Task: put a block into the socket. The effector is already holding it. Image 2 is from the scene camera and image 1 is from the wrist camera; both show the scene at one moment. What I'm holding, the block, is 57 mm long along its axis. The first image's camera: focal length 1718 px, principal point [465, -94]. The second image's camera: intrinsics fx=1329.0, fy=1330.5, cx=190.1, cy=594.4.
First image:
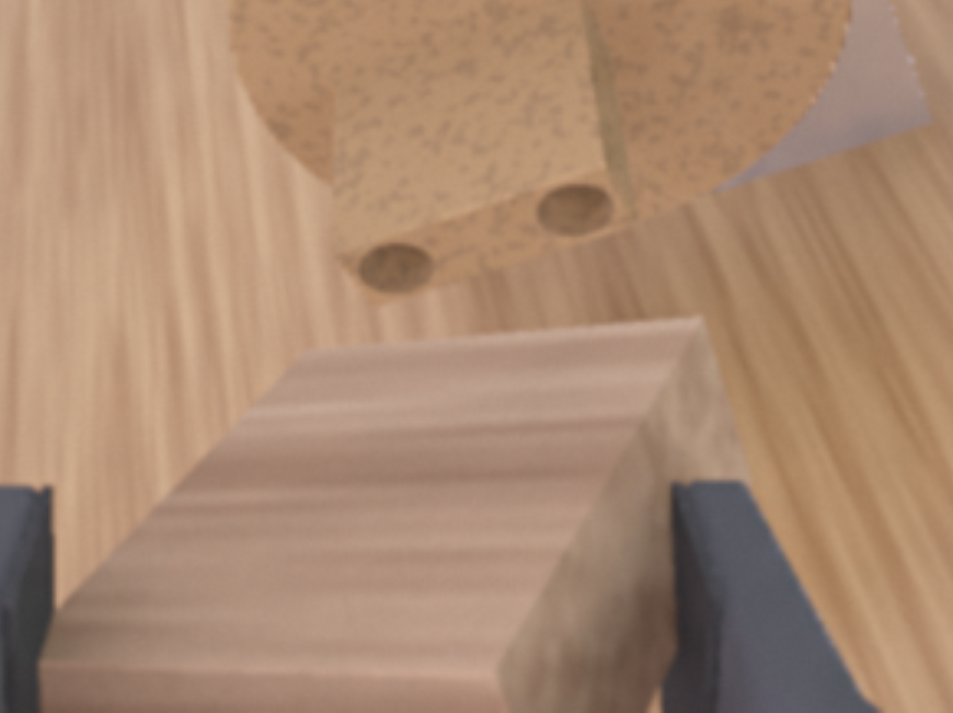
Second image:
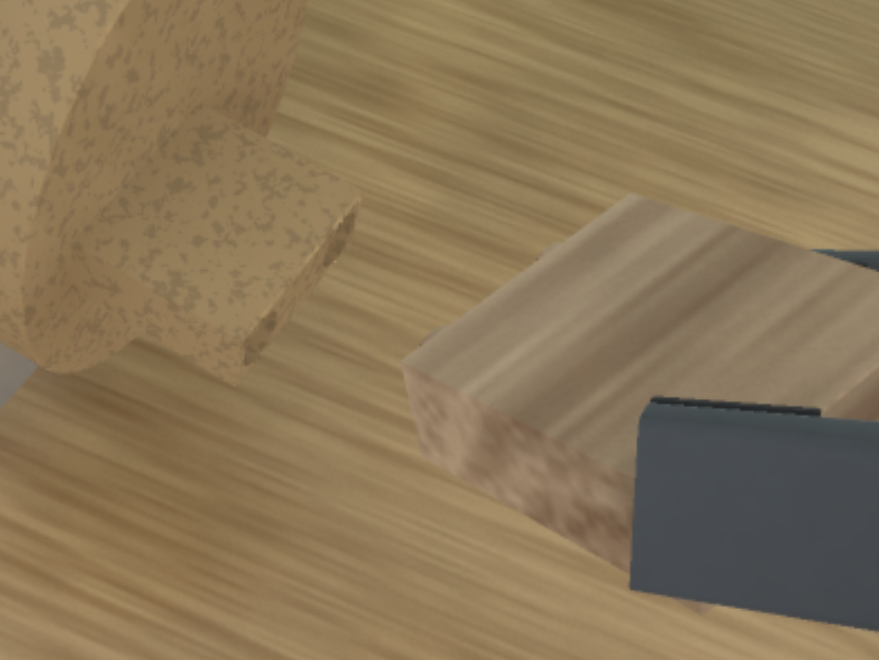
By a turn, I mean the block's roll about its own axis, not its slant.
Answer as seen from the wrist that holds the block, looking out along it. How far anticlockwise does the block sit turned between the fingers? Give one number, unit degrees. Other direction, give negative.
21

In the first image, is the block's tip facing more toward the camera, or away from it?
away

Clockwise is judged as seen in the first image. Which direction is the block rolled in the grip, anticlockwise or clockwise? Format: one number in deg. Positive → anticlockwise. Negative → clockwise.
21

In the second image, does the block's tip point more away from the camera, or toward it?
away
